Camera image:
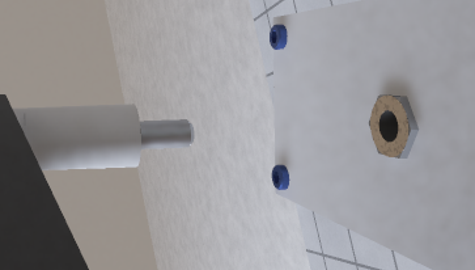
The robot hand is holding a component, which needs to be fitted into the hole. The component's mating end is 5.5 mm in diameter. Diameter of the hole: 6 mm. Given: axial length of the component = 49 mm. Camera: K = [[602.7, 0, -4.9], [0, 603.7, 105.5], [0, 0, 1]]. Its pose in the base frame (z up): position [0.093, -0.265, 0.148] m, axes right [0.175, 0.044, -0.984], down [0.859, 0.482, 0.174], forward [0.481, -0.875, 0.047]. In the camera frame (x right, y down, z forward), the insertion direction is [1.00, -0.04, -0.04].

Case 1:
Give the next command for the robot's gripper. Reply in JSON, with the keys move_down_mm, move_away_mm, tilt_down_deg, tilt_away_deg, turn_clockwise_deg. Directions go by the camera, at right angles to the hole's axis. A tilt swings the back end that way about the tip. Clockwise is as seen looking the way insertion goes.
{"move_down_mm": 0.2, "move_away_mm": -3.5, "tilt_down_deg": 0, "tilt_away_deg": 0, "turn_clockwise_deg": 0}

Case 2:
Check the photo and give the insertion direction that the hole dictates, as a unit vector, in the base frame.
[0.12, 0.06, -0.99]

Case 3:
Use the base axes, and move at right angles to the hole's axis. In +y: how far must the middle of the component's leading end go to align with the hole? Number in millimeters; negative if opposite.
3.0

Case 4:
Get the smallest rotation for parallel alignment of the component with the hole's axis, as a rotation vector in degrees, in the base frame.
[0, 0, 0]

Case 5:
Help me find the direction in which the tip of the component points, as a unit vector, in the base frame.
[0.13, 0.05, -0.99]

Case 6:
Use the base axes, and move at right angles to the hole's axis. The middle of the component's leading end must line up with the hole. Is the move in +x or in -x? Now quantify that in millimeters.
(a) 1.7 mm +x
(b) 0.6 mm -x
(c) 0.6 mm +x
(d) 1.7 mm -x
d

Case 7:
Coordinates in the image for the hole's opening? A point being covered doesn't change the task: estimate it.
(388, 126)

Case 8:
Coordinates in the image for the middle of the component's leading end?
(191, 133)

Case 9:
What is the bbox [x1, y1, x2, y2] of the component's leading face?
[188, 123, 194, 143]

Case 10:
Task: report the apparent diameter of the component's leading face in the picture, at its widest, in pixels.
20

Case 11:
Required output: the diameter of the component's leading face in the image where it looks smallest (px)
6

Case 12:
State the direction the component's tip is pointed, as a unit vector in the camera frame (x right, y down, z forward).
[1.00, -0.04, -0.03]

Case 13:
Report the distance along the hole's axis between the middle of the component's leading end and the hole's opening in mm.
35.5 mm

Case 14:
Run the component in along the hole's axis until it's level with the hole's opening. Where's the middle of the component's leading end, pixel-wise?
(377, 125)

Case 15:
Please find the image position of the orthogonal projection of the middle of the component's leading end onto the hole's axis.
(196, 133)
